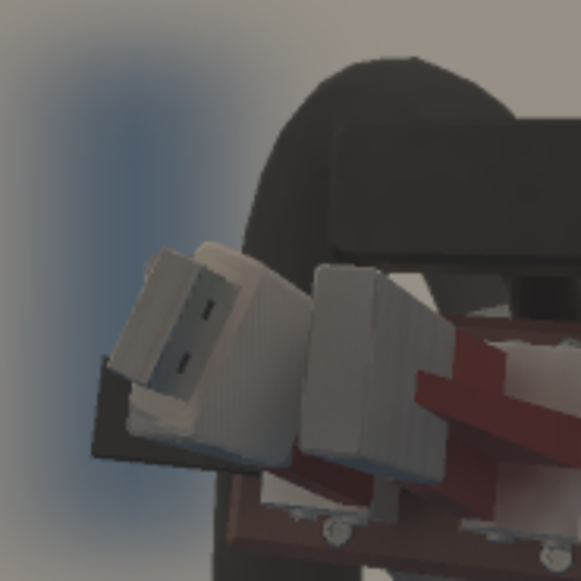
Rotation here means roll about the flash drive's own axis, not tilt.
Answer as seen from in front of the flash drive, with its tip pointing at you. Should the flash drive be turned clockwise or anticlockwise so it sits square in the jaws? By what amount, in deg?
anticlockwise, 19°
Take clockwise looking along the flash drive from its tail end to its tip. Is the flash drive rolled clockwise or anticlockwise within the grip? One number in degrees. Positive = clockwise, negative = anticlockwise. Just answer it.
-19
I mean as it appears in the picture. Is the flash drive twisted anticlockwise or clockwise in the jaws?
clockwise
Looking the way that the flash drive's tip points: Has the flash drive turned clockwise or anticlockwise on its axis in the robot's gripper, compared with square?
anticlockwise
